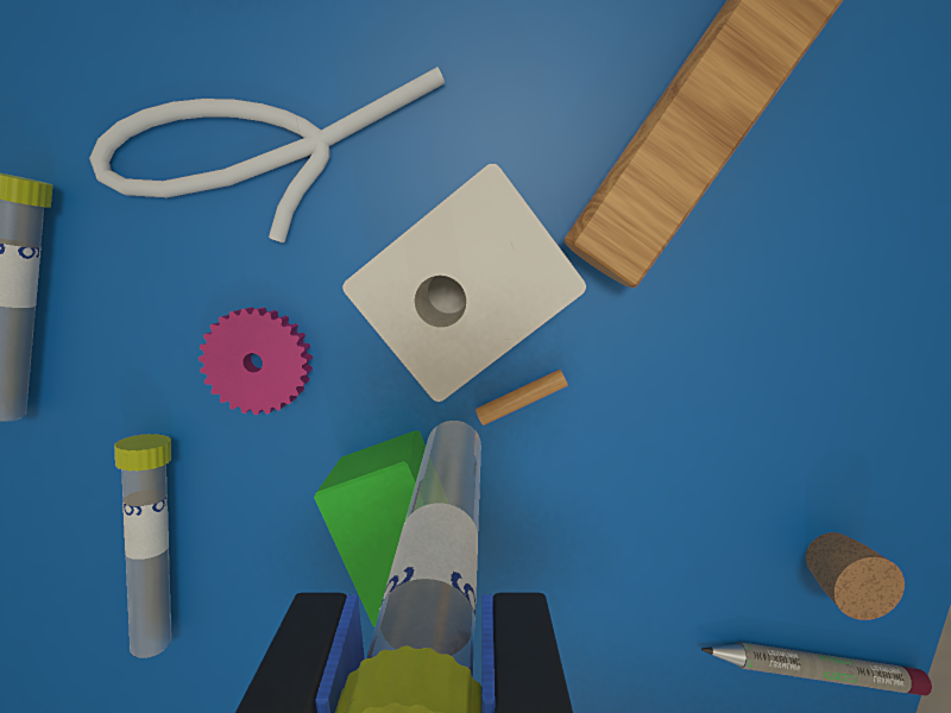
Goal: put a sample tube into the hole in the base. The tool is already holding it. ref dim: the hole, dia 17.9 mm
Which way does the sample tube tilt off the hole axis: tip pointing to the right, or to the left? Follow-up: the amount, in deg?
right, 1 degree
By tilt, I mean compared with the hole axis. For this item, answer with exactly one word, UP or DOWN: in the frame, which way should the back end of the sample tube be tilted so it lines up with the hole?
UP
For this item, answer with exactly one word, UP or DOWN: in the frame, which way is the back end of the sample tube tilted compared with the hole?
DOWN
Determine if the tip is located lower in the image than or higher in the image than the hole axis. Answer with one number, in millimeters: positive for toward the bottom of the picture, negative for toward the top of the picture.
43.0
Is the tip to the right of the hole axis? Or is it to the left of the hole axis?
right
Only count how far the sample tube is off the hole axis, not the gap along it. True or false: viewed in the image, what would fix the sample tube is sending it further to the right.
False
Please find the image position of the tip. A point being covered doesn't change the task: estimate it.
[454, 444]
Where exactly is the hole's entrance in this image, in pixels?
[440, 301]
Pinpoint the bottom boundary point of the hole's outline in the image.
[440, 327]
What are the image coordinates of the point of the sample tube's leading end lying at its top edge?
[454, 422]
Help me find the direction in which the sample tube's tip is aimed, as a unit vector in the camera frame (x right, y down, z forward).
[0.01, -0.24, 0.97]
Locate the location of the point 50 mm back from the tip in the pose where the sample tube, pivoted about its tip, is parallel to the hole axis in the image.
[442, 523]
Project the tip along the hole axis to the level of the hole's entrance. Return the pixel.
[457, 421]
